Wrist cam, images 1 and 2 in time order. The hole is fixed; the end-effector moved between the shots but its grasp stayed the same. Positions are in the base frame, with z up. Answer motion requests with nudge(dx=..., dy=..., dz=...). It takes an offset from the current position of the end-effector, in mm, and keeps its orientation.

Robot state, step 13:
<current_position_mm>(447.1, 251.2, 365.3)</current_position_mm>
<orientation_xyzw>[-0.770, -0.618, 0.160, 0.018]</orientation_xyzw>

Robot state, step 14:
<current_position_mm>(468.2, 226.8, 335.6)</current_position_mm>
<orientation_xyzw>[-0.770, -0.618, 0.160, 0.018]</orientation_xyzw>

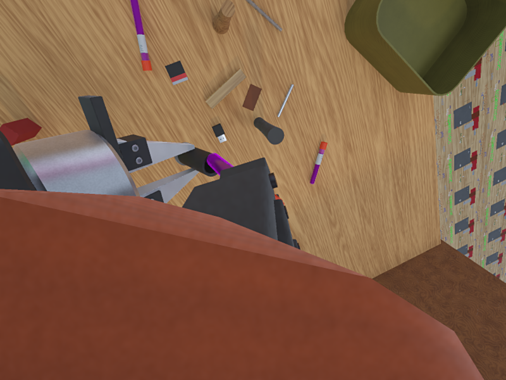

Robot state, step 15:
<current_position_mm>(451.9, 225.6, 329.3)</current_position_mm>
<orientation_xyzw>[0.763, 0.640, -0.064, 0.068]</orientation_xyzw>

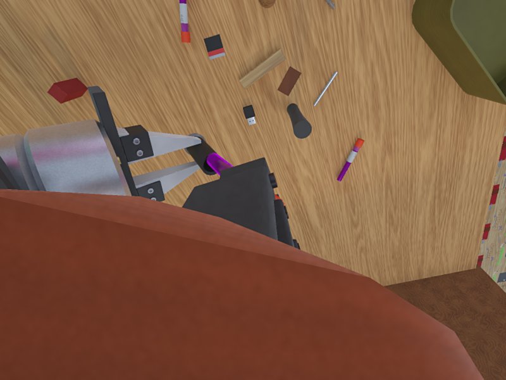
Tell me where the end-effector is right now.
(451.9, 225.6, 329.3)
